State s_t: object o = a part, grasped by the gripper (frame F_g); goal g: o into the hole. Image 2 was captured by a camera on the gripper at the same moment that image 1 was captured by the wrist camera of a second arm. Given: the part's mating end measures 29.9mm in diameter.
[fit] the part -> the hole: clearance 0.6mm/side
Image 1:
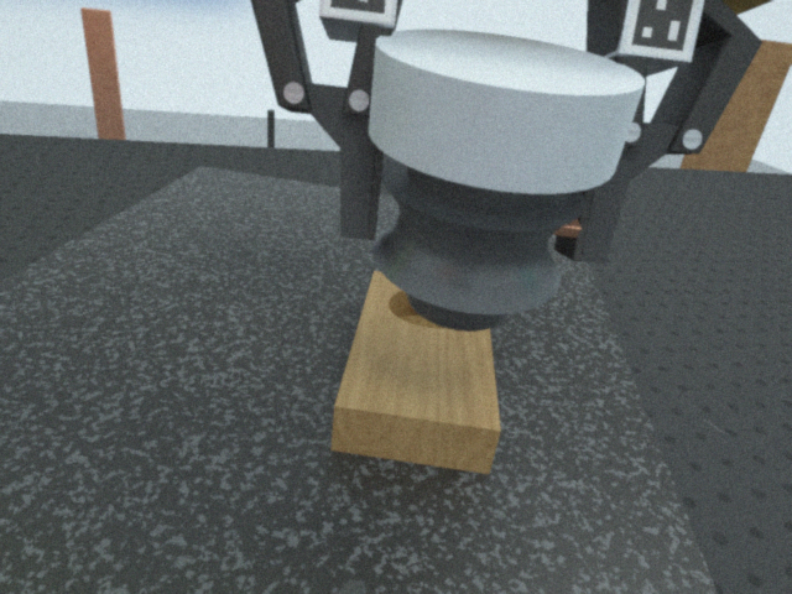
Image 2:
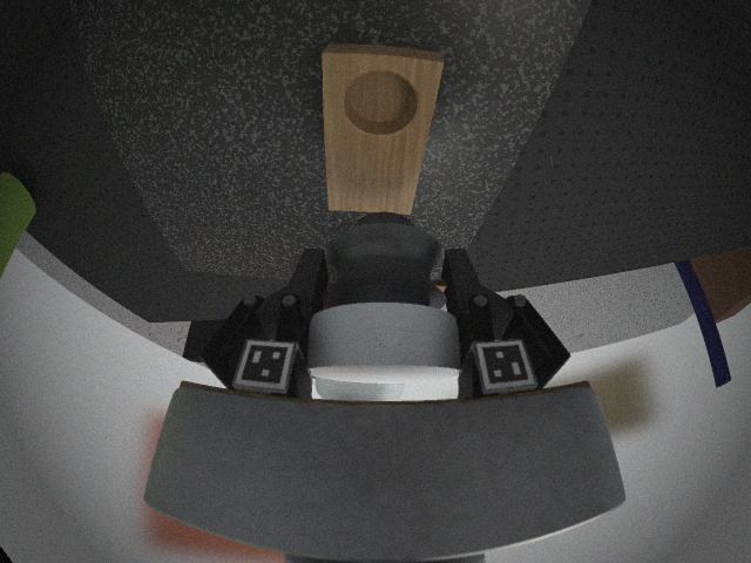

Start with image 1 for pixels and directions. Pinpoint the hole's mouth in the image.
(429, 305)

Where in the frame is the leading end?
(457, 300)

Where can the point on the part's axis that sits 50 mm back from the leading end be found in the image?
(493, 125)

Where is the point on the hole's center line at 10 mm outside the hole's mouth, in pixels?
(433, 282)

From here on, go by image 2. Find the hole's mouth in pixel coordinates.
(380, 105)

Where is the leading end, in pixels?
(384, 230)

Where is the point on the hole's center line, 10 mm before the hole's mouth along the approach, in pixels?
(380, 116)

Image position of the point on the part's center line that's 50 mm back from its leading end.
(383, 338)

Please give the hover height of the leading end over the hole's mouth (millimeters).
29 mm

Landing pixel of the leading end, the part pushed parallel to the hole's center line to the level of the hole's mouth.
(384, 189)

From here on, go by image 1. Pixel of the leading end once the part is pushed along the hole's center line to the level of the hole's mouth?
(441, 382)

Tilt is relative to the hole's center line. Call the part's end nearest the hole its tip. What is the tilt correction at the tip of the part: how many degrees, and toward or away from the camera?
6° toward the camera

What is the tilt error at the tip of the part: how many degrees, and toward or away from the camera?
6° away from the camera

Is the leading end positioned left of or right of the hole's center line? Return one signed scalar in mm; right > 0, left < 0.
9

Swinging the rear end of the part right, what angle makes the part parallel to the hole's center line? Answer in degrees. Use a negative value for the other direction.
-1

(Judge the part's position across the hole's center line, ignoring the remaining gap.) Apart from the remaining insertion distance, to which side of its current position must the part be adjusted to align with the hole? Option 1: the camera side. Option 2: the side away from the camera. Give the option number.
2

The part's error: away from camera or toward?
Toward the camera.
